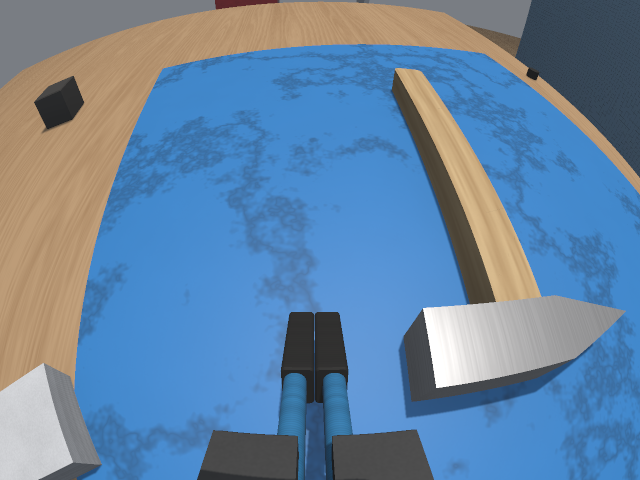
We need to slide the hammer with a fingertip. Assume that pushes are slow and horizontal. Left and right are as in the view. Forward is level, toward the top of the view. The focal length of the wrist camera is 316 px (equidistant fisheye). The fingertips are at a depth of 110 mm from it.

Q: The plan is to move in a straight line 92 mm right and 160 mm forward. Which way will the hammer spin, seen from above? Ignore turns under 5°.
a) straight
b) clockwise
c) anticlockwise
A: b

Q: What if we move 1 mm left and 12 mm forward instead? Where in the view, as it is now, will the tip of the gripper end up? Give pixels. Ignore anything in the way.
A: (310, 298)

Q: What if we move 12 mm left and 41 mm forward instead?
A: (287, 236)

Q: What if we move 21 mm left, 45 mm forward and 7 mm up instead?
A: (265, 219)

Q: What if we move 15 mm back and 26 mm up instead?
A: (313, 344)
